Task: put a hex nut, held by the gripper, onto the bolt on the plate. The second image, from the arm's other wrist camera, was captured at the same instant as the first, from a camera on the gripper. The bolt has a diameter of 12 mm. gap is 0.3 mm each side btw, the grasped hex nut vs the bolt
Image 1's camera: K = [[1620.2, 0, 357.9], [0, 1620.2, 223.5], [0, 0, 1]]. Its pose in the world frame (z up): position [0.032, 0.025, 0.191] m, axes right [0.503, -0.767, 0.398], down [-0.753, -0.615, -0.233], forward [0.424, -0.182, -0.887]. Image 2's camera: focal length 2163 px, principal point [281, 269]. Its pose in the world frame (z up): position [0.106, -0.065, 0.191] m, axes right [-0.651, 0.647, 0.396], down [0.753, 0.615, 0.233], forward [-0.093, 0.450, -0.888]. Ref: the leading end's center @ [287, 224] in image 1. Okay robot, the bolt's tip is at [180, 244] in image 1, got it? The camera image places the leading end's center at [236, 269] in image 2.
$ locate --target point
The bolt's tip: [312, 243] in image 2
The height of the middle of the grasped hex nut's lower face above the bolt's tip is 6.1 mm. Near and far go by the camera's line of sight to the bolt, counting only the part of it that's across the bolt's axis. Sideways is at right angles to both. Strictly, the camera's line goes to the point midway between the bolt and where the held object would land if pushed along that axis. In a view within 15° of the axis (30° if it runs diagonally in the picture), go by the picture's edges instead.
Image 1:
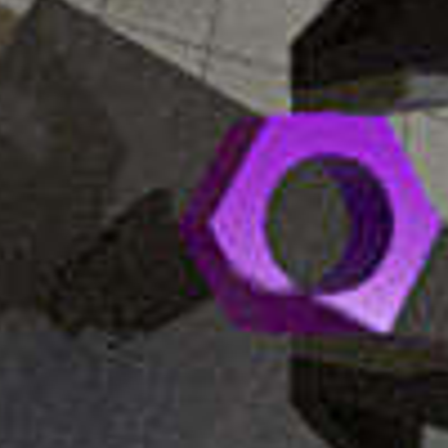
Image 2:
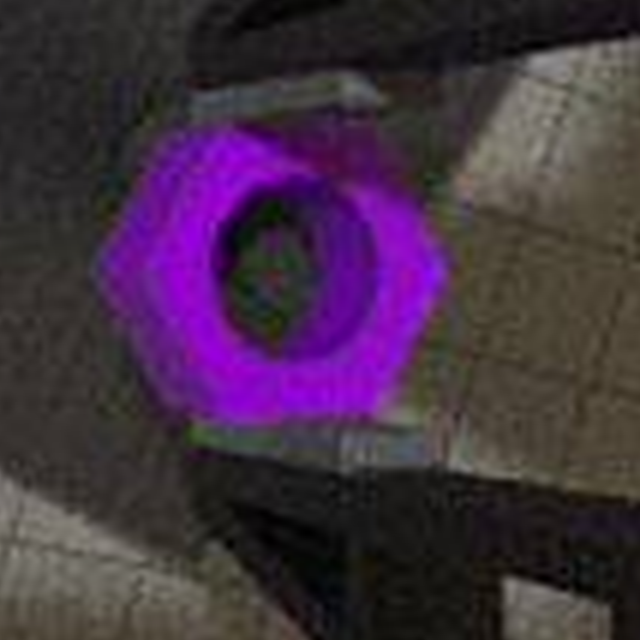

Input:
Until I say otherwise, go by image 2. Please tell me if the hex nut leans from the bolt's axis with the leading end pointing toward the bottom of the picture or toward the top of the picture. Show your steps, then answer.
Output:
Leading end at [236, 269]
10 mm back along its center line: [295, 269]
If it were straight, that would be at [293, 303]
The difference has a component of 31.1 px toward the top of the picture
At about 14.94 px/mm, that's 31.1 / 14.94 = 2.1 mm
Its rear end leans asin(2.1 / 10) = 12° that way, so its leading end points toward the bottom of the picture
Answer: Down

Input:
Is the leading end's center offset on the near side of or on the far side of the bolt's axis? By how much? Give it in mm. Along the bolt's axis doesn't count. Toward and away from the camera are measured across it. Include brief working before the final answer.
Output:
Image 2: leading end at [236, 269], bolt at [312, 243]
Image 1: leading end at [287, 224], bolt at [180, 244]
Let g be the gap along the axis, d the offset away from image 2's camera, and s the offset downward in image 2
s ≈ 4.4 mm
In image 2 it looks -3.8 mm out along the axis: 0.47 g + 0.88 d - 0.03 s = -3.8
In image 1 it looks 9.1 mm out along the axis: 0.37 g - 0.44 d + 0.82 s = 9.1
Solving: g = 6.0 mm, d = -7.4 mm
Answer: Near side, 7.4 mm

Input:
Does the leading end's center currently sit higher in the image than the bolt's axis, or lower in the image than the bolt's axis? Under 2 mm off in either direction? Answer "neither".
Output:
Lower
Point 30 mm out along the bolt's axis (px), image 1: [295, 159]
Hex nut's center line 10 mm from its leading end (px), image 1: [328, 224]
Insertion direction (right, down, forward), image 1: [-0.40, 0.23, 0.89]
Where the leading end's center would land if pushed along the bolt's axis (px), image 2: [205, 249]
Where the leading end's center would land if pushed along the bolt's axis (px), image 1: [264, 238]
